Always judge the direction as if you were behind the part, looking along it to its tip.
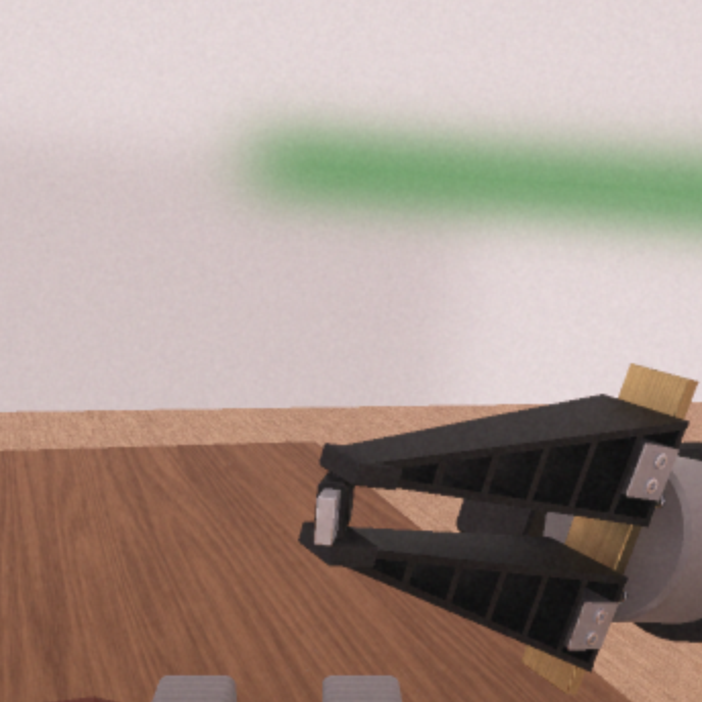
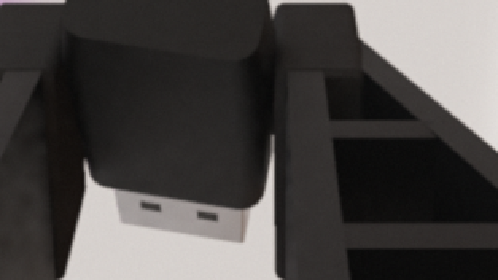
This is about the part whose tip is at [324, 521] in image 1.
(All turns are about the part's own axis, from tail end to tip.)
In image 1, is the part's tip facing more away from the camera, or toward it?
toward
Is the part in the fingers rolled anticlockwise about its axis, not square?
no
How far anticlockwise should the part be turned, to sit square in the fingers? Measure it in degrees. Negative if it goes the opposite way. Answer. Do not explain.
10.1
